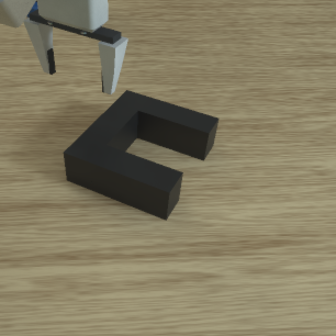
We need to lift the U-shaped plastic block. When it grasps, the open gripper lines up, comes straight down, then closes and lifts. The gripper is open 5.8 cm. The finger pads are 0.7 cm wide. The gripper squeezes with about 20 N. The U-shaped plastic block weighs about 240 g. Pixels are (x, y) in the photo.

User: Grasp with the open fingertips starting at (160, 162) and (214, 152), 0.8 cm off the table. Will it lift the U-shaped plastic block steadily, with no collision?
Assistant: No
